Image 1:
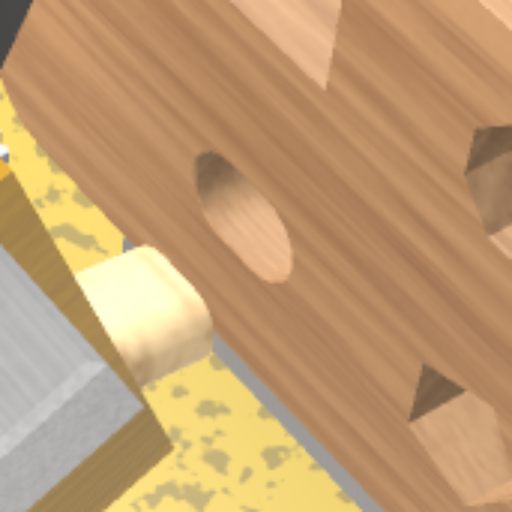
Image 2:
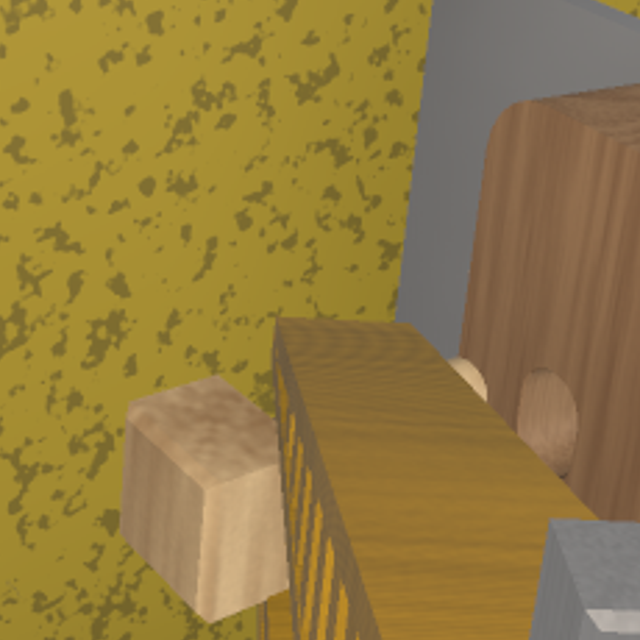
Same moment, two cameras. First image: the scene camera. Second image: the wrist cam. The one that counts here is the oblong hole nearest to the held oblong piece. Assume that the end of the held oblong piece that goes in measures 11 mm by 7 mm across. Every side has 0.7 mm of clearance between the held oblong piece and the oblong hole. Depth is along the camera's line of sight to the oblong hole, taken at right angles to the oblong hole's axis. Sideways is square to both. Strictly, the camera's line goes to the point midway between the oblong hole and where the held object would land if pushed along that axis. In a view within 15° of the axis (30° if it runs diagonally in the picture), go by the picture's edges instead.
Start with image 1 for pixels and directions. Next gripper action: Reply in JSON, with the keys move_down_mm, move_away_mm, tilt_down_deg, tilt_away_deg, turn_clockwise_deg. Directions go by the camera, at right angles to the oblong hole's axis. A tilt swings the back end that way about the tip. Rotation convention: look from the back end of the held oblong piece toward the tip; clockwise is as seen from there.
{"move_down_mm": -3.5, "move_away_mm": -5.7, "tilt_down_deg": 4, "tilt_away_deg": 5, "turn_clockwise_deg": 0}
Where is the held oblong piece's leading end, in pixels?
[171, 302]
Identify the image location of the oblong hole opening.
[241, 217]
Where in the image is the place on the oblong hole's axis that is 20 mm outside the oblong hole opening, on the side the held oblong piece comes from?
[38, 322]
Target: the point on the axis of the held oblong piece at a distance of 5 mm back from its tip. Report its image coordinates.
[122, 323]
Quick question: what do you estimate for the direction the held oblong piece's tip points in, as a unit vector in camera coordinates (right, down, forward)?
[0.84, -0.33, 0.43]
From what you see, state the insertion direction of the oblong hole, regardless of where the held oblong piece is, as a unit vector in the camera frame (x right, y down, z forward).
[0.84, -0.41, 0.35]
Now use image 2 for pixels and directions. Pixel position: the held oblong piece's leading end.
[462, 405]
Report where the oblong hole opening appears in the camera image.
[546, 425]
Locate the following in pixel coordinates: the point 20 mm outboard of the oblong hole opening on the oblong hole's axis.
[394, 467]
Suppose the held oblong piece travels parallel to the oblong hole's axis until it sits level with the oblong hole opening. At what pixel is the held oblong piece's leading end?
[506, 393]
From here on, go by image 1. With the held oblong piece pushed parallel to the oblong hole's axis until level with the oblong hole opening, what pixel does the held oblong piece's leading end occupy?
[231, 270]
